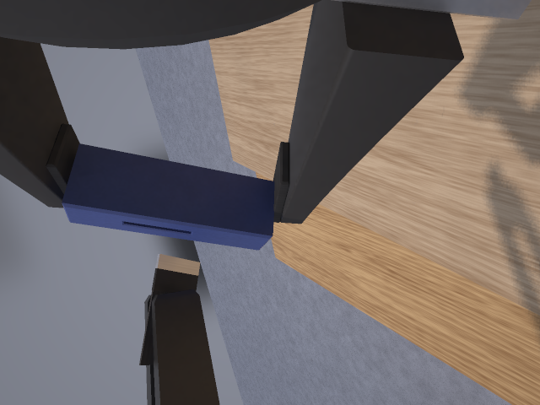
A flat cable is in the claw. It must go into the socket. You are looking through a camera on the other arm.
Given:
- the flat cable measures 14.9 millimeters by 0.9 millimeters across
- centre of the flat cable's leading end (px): (180, 258)
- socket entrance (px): (158, 228)
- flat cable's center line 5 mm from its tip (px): (177, 275)
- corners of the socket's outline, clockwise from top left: (123, 221), (191, 232), (190, 234), (123, 224)
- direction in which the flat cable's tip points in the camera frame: [0.10, -0.96, 0.27]

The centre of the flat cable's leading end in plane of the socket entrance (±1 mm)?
yes
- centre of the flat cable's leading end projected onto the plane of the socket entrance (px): (180, 255)

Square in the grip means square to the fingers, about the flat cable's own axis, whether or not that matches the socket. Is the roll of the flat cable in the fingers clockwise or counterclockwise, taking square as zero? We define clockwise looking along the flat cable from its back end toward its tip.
clockwise

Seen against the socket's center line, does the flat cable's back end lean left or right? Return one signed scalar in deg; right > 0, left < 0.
0

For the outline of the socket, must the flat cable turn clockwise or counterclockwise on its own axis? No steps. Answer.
counterclockwise

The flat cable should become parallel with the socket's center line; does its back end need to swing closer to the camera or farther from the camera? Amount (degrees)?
9 deg closer

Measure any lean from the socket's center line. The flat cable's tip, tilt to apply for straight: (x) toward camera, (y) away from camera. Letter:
y

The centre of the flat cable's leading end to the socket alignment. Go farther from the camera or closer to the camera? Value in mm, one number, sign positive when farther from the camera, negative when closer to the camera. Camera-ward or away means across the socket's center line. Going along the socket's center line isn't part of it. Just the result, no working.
-20.7

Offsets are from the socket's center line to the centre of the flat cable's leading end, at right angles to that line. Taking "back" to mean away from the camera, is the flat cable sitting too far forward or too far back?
too far back

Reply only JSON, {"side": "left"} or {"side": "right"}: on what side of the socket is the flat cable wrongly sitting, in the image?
{"side": "right"}

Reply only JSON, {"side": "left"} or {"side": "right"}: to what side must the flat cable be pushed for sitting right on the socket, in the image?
{"side": "left"}
